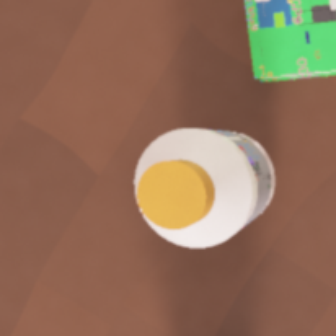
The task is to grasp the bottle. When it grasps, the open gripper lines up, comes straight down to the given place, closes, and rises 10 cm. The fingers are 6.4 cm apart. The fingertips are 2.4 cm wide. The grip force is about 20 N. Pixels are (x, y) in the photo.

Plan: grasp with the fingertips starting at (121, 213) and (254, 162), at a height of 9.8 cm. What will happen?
It's held firmly, and lifts cleanly.
